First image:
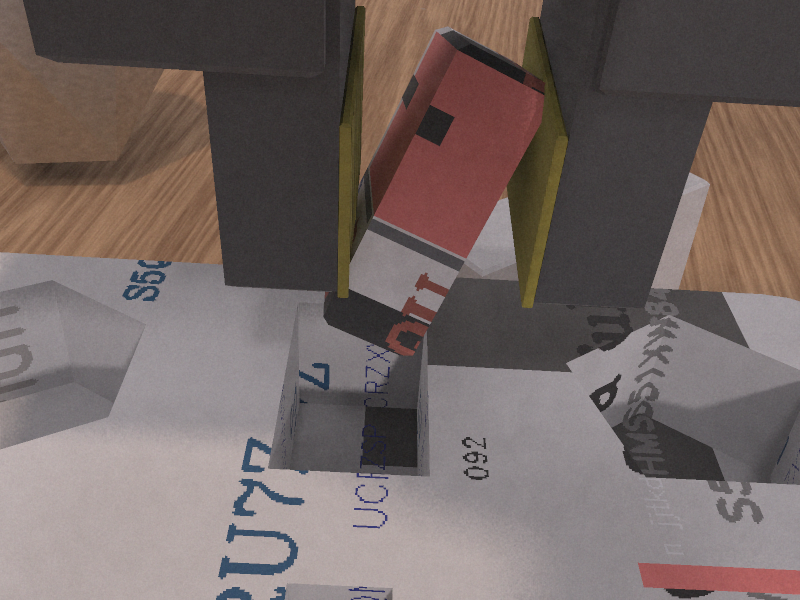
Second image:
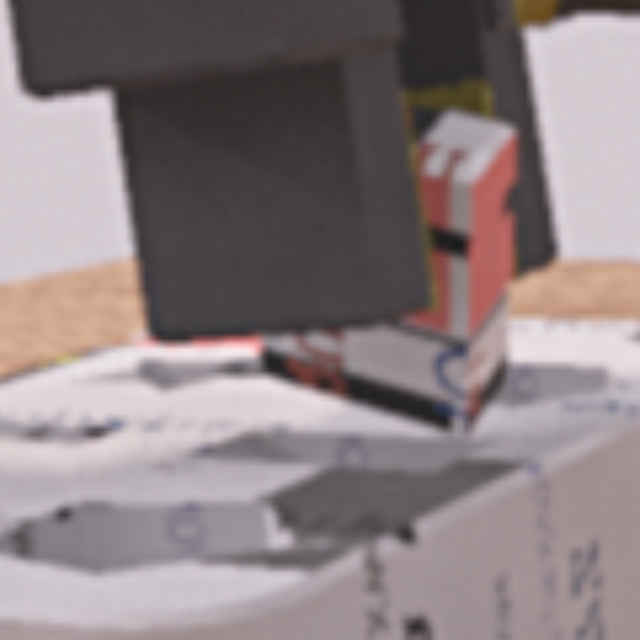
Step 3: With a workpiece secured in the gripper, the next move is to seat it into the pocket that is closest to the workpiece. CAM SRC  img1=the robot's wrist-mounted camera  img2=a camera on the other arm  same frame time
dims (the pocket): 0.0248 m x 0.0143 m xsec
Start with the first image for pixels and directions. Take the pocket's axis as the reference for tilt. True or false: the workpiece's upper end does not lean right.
false

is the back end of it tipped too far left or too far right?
right

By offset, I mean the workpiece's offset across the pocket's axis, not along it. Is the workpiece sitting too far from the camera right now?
Yes

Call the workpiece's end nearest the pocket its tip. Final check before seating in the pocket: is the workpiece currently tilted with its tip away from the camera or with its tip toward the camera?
It is tilted with its tip 15.1° toward the camera.

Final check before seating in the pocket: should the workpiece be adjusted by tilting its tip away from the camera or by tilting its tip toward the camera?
It should be adjusted by tilting its tip 15.1° away from the camera.
